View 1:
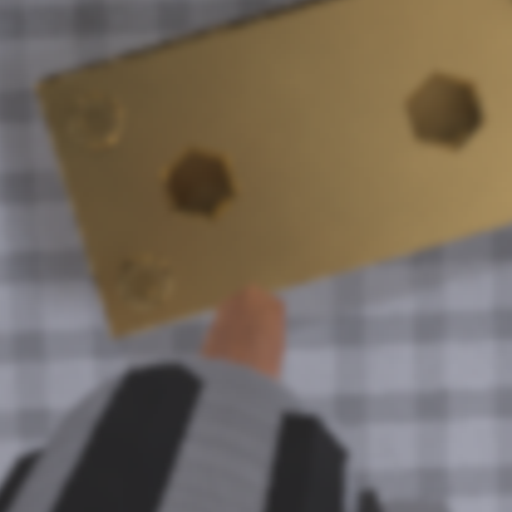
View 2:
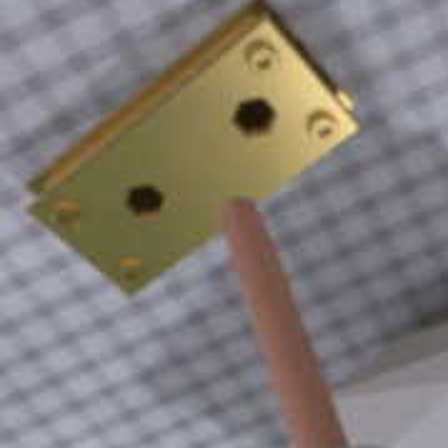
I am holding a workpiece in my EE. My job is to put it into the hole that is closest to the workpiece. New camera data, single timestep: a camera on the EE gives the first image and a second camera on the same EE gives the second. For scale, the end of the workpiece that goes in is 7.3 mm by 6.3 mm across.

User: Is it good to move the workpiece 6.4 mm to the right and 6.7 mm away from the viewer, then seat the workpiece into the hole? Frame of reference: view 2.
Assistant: Not yet. Tilt the workpiece's back end 5 degrees to the left, pivoting on its tip. Twist it 14 degrees anticlockwise, as seen from its back end. Then make that move, and guide it straight in.
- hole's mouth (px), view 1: (199, 185)
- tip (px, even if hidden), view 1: (252, 320)
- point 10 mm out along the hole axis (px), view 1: (200, 197)
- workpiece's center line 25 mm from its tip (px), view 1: (236, 375)
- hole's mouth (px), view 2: (254, 117)
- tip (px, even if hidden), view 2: (239, 212)
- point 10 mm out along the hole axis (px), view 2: (261, 146)
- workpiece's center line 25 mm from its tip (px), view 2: (270, 301)
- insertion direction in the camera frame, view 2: [-0.19, -0.73, 0.65]
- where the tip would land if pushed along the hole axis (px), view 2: (215, 93)
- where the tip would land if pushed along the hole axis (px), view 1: (242, 255)

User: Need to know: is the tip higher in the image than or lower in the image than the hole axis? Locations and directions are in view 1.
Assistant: lower
